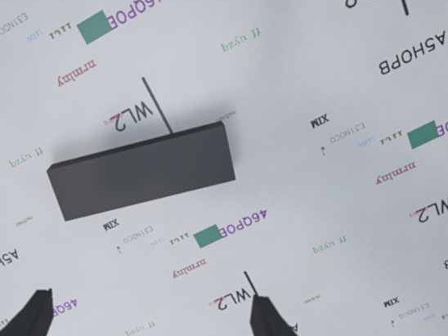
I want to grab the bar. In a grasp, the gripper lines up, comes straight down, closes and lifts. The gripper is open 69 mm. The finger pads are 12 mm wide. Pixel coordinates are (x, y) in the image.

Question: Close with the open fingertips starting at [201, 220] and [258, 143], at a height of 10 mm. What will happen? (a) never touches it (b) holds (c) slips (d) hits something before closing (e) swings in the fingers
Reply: c
